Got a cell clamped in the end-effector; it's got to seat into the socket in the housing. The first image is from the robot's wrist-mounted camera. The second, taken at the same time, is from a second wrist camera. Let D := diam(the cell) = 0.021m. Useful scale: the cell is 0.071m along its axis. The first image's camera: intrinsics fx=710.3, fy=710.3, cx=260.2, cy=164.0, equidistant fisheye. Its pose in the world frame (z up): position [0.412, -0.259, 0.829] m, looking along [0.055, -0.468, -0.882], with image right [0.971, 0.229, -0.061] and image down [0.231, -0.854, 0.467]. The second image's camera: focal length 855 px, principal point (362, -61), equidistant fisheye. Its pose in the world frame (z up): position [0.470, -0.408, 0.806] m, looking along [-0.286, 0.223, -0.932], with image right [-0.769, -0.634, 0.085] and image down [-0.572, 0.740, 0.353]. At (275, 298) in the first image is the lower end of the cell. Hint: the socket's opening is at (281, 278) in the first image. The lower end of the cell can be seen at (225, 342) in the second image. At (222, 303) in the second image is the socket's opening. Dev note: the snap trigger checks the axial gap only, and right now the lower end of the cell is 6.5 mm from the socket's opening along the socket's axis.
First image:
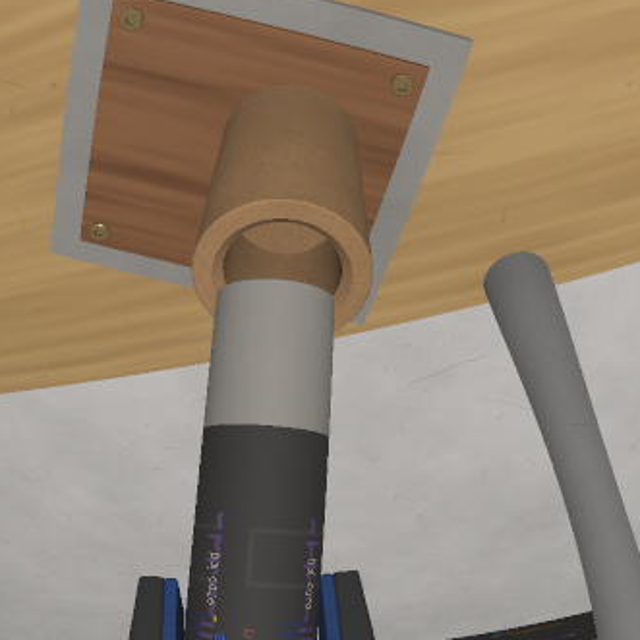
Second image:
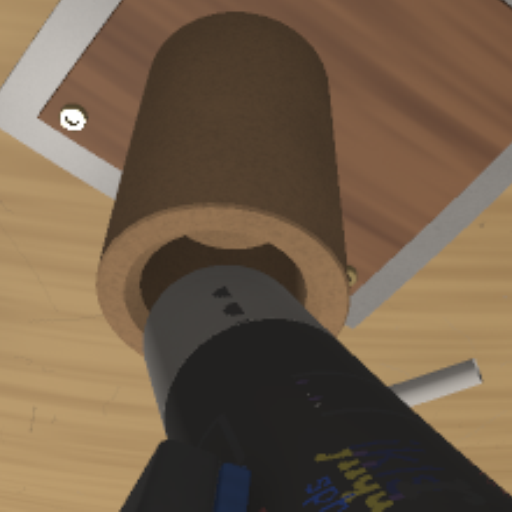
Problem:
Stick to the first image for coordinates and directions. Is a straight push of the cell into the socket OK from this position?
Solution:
Not yet. Tilt the cell's tail end 32.0° to the near side, pivoting on its tip. Shift the cell 0.9 mm right. Then guide it straight in.
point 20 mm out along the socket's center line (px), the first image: (277, 351)
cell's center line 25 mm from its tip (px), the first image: (265, 437)
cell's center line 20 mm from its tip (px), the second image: (259, 398)
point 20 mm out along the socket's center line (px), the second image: (215, 421)
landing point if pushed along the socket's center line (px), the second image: (227, 307)
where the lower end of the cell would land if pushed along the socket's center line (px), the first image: (277, 276)
